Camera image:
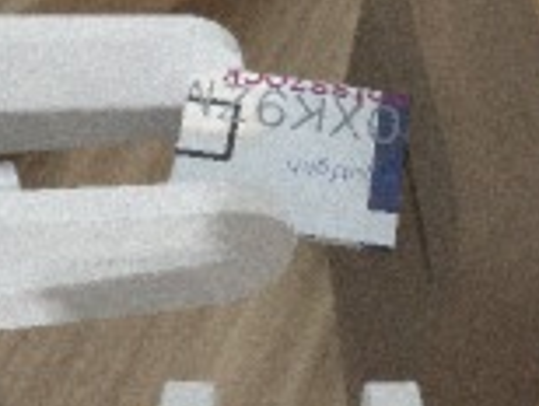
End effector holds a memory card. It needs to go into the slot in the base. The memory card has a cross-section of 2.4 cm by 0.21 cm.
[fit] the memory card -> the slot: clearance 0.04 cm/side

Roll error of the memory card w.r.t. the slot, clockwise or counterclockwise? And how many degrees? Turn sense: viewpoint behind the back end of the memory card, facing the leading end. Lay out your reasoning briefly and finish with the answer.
Across its leading end, its midline runs from [394, 249] to [410, 99]
Matched to the slot, that would run from [398, 235] to [406, 114]
So it's rolled about 18° clockwise
Answer: Clockwise, 18°
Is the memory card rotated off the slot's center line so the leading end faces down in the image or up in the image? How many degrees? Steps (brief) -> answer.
Leading end at [402, 171]
30 mm back along its center line: [193, 141]
If it were straight, that would be at [190, 163]
The difference has a component of 22.9 px up in the image
At about 7.17 px/mm, that's 22.9 / 7.17 = 3.2 mm
Its back end leans asin(3.2 / 30) = 6° that way, so its leading end points down in the image
Answer: Down, 6°
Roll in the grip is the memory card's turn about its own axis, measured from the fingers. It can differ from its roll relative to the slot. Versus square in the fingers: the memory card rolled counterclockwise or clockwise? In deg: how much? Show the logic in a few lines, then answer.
Across its leading end, its midline runs from [394, 249] to [410, 99]
Square in the fingers, that would run from [396, 241] to [407, 108]
So it's rolled about 12° clockwise
Answer: Clockwise, 12°
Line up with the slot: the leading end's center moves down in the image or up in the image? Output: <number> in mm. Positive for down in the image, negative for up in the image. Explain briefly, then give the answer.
Leading end at [402, 171], slot at [417, 214]
Gap along the axis ≈ 2.2 mm
Pushed straight in, it lands at [418, 172]
Its miss has a component of 42.3 px up in the image
Scale that way ≈ 7.07 px/mm
Offset = 42.3 / 7.07 = 6.0 mm
Answer: +6.0
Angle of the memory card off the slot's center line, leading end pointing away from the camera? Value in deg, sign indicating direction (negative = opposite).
-10
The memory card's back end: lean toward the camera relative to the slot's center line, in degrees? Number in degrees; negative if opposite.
-10
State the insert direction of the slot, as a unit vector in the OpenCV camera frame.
[0.99, 0.04, 0.16]
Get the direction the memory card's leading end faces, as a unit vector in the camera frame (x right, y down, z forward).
[0.99, 0.14, -0.02]
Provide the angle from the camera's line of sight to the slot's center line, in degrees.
75°
